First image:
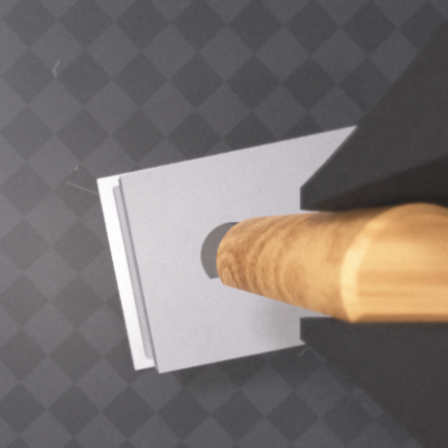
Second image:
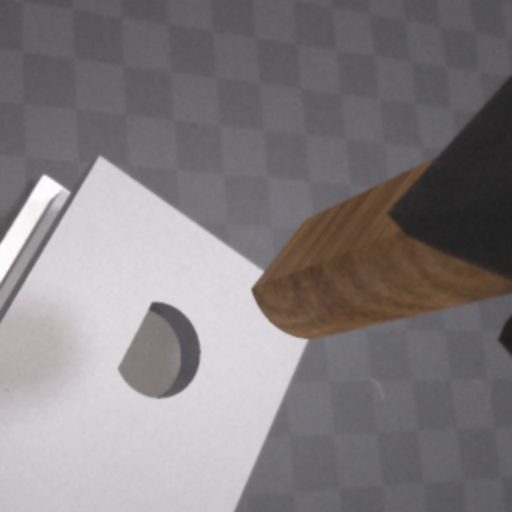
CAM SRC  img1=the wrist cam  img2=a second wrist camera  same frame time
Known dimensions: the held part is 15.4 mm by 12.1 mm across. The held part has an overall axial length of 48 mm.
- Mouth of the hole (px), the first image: (233, 254)
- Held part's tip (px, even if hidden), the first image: (257, 260)
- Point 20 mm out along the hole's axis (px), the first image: (260, 253)
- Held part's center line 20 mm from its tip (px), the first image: (304, 265)
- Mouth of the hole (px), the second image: (157, 349)
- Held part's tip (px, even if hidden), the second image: (299, 279)
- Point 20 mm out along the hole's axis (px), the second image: (218, 334)
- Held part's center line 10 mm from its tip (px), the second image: (345, 262)
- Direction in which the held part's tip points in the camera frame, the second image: [-0.31, 0.22, 0.93]
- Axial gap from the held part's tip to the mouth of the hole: 36 mm
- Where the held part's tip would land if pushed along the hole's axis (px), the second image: (172, 318)
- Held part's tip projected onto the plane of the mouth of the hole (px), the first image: (209, 260)
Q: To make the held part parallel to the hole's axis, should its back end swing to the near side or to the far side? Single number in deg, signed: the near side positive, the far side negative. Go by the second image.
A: -3
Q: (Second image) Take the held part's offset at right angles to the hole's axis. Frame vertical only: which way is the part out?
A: Toward the top
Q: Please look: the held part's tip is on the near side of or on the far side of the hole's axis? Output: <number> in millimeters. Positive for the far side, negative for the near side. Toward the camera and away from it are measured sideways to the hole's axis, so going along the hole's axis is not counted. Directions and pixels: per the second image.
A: +4
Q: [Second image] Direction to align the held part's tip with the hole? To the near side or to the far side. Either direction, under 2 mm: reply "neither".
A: Near side
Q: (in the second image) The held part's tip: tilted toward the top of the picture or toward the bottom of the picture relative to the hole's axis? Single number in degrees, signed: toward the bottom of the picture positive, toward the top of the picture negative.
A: +1
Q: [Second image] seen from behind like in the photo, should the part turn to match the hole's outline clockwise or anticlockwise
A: anticlockwise
